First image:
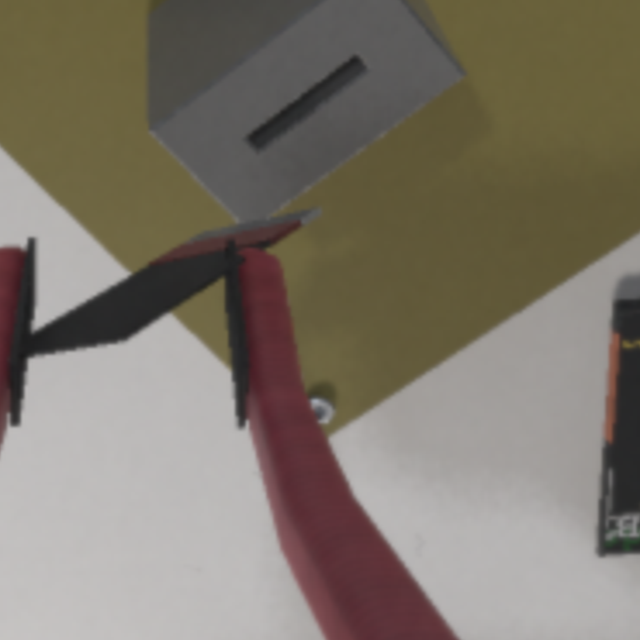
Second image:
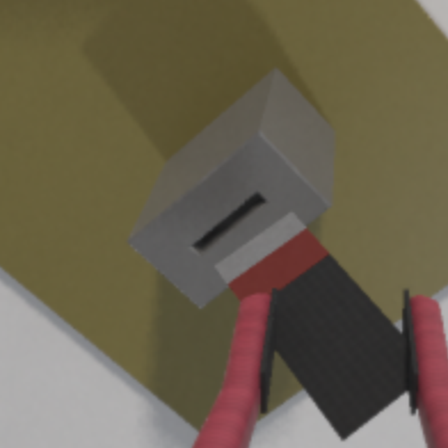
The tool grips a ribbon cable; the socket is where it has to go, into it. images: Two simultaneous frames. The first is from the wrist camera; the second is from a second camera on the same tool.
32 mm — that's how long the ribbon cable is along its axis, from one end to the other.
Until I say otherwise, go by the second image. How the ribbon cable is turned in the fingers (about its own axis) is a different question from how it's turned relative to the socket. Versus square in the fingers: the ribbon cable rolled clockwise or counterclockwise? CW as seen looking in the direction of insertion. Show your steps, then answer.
Across its tip, its midline runs from (215, 267) to (292, 212)
Square in the fingers, that would run from (210, 255) to (295, 225)
So it's rolled about 22° counterclockwise
=> counterclockwise

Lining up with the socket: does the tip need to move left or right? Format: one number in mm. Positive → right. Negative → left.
-4.0

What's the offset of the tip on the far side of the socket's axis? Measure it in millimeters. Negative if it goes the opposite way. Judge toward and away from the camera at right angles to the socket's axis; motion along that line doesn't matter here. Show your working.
The second image: tip at (254, 239), socket at (228, 225)
The first image: tip at (260, 223), socket at (306, 104)
Let g be the gap along the axis, d the offset away from the second image's camera, and s the offset to the right in the second image
s ≈ 4.0 mm
In the second image it looks 1.0 mm out along the axis: 0.47 g + 0.88 d - 0.03 s = 1.0
In the first image it looks 9.3 mm out along the axis: 0.44 g - 0.76 d - 0.48 s = 9.3
Solving: g = 14.4 mm, d = -6.4 mm
=> -6.4

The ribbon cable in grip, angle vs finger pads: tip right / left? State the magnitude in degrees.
left, 31°

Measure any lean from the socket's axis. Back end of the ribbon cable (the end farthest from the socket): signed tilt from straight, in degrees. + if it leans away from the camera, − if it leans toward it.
2°

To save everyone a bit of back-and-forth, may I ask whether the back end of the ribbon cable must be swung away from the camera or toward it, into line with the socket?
Toward

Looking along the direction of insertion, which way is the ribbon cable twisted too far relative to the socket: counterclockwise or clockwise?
clockwise

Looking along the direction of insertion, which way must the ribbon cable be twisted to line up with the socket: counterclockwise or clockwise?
counterclockwise

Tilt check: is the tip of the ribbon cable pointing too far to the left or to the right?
left

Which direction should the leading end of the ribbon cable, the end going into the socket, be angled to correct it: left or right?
right

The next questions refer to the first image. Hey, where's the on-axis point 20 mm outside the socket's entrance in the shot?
(333, 204)

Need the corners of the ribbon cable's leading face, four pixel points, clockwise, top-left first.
(201, 232), (319, 206), (321, 213), (203, 238)

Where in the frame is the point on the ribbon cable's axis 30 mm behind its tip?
(70, 339)

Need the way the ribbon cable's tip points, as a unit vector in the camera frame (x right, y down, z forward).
[0.50, -0.20, 0.84]

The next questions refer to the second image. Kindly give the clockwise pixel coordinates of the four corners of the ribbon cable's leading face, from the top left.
(214, 266), (291, 211), (293, 214), (216, 269)

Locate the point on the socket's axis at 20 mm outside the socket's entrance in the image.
(208, 295)

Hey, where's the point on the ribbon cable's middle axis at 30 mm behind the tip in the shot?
(377, 390)

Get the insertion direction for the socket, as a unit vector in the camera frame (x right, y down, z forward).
[-0.02, -0.43, 0.90]

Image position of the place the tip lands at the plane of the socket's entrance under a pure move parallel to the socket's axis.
(264, 194)

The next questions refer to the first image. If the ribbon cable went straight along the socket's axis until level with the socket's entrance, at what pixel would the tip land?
(248, 150)

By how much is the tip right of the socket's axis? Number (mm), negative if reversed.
-6.6

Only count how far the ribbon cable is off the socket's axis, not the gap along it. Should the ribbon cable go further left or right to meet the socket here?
right
